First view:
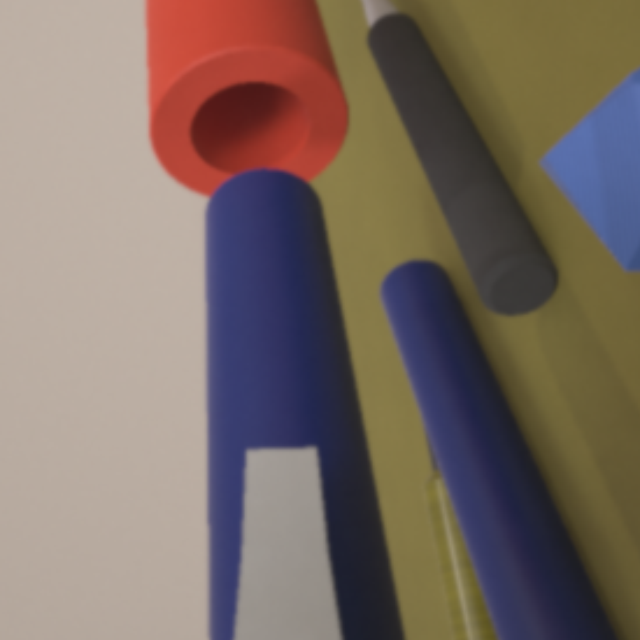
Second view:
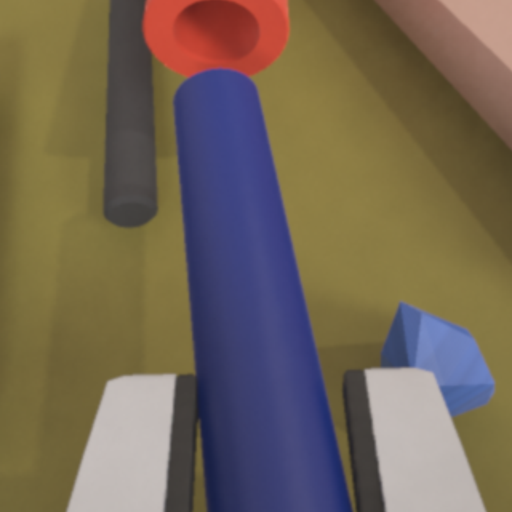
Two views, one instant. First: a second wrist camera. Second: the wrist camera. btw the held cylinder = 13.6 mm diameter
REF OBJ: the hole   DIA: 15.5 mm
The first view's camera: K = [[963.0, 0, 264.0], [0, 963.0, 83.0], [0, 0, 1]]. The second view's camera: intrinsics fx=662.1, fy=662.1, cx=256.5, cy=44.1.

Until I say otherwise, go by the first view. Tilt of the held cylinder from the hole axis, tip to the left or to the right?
Right
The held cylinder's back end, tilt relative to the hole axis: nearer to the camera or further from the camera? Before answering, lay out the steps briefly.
If it were straight, the held cylinder would be seen about 45° from end-on
It's seen about 37° from end-on
Its back end leans 45 - 37 = 8° nearer to the camera, so its tip points further from the camera
Answer: Nearer
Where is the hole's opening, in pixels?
(250, 130)
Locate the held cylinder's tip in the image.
(263, 212)
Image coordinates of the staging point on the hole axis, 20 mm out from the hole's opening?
(269, 243)
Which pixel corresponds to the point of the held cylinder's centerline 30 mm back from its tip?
(284, 416)
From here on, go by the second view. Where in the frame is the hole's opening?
(216, 32)
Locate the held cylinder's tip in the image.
(215, 96)
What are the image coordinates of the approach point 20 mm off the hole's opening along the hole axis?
(212, 118)
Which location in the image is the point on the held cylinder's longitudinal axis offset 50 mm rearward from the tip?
(267, 432)
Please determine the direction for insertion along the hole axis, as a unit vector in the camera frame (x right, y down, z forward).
[-0.02, -0.68, 0.74]
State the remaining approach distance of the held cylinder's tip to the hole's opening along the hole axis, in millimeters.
15.3 mm
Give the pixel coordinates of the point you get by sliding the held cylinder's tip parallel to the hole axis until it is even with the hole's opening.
(218, 32)
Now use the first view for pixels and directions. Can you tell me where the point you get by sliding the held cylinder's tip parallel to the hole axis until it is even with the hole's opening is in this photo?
(250, 128)
